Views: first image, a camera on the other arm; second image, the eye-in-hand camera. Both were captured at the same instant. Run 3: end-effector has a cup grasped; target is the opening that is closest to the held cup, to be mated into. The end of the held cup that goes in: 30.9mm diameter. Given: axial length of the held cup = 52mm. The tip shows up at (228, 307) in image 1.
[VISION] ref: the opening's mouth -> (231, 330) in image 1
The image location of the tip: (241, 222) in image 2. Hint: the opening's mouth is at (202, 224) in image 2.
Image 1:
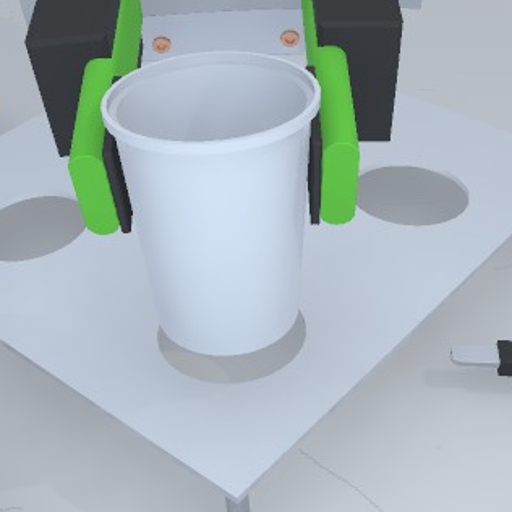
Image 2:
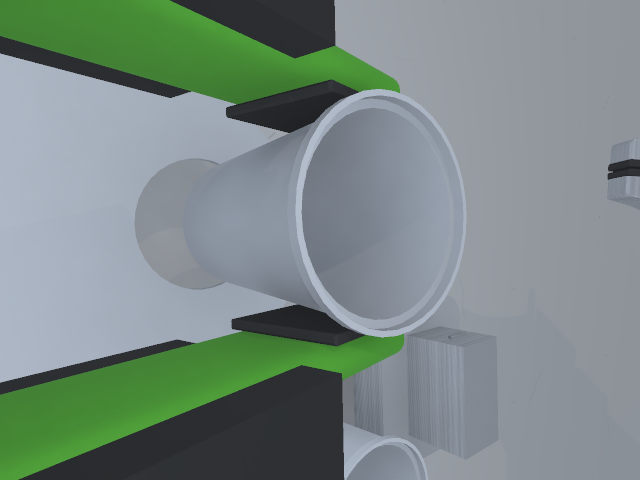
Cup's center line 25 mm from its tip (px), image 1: (220, 213)
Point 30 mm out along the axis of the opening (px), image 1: (222, 225)
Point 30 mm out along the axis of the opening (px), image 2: (261, 220)
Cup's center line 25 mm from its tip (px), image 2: (298, 219)
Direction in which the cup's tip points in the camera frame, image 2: [-0.62, 0.00, 0.78]
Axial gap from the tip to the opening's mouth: 0.0116 m
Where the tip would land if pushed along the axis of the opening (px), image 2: (220, 223)
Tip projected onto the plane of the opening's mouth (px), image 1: (231, 346)

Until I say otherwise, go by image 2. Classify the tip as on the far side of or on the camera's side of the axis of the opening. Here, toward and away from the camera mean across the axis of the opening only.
Far side

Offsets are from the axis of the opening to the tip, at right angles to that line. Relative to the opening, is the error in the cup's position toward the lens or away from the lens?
Away from the lens

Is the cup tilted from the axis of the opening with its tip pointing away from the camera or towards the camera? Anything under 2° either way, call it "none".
none

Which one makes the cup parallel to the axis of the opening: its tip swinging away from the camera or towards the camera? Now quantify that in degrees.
1° towards
